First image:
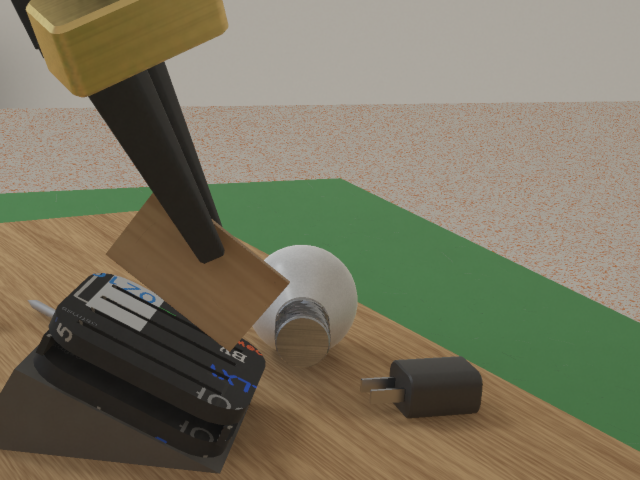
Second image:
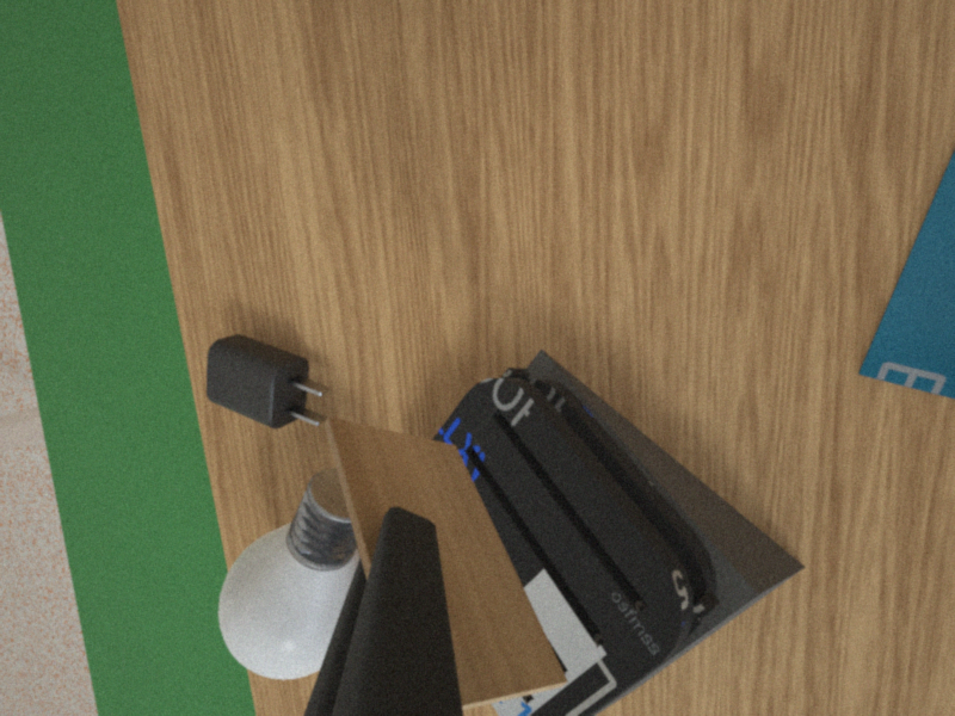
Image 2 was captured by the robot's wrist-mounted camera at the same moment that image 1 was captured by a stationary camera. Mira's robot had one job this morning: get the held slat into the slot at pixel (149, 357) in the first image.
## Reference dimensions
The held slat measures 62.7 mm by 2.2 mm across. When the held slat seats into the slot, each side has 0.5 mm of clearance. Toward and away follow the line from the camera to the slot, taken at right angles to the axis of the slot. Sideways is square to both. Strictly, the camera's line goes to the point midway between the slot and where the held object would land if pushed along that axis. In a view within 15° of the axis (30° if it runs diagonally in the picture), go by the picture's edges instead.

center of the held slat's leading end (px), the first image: (168, 302)
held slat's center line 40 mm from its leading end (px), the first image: (225, 232)
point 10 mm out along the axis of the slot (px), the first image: (160, 336)
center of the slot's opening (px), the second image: (560, 499)
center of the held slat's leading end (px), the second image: (500, 547)
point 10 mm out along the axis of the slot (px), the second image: (538, 506)
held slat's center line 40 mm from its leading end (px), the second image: (361, 539)
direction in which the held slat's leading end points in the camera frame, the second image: [0.69, 0.27, 0.67]
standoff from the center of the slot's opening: 21 mm
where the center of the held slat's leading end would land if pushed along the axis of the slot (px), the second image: (550, 529)
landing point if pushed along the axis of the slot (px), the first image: (147, 345)
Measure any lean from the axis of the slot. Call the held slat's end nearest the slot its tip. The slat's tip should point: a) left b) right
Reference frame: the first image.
b
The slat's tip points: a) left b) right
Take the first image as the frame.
a
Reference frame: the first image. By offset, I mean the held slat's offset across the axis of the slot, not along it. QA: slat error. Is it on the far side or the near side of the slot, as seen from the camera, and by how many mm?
Far side, 9 mm
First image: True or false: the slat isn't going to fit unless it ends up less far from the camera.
True
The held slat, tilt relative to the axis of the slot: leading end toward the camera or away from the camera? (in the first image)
away
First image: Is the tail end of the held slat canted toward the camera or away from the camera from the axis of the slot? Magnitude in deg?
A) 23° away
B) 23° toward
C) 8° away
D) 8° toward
D
